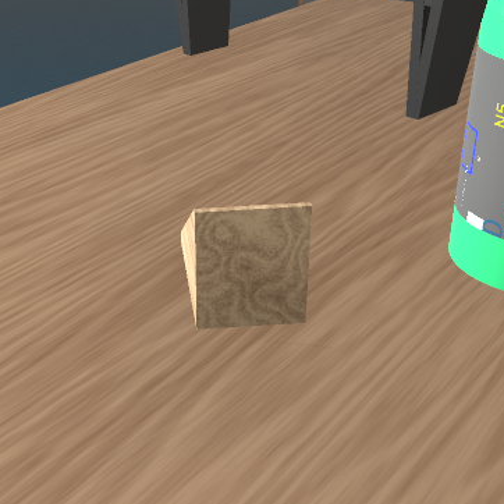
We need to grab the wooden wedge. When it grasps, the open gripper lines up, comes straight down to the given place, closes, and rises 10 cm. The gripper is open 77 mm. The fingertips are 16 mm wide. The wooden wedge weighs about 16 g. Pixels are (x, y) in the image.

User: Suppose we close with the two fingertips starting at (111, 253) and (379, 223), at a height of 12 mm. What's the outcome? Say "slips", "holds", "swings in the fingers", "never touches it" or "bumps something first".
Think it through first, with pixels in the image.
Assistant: Way in: clear.
The fingers overlap it by 13 mm from their tips.
Width at the pads: 29 mm
Once gripped, the pads press on it head-on.
Weight: about 16 g
Center of mass: (241, 253), 6 mm horizontally from the middle of where it's gripped
The pads can hold that.
Answer: holds
